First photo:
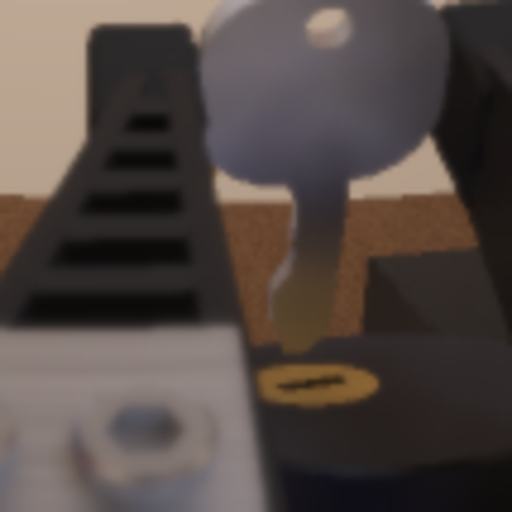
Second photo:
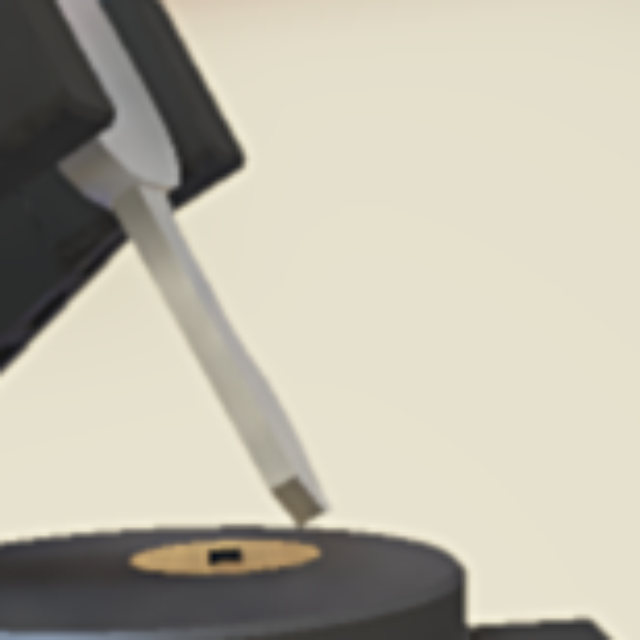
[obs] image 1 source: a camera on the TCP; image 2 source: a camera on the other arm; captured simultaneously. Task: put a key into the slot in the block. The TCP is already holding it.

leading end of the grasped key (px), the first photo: [292, 346]
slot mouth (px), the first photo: [312, 383]
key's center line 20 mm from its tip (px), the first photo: [309, 207]
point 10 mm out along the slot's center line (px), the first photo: [318, 293]
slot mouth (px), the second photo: [225, 556]
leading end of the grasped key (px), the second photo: [315, 518]
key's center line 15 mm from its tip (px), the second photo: [205, 318]
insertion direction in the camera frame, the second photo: [0.05, 0.96, 0.27]
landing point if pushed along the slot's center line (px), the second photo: [316, 553]
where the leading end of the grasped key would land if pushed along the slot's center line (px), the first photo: [291, 366]
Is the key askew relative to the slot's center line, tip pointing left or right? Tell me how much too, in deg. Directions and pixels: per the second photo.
26° right
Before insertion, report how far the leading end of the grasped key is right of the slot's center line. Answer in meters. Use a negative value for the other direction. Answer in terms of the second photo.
0.0061
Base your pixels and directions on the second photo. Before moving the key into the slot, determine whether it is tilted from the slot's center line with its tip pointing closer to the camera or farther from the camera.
closer
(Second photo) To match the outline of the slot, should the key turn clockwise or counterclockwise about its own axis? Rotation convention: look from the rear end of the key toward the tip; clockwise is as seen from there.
counterclockwise
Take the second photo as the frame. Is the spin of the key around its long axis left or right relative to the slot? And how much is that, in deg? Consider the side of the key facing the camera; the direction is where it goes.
15° left
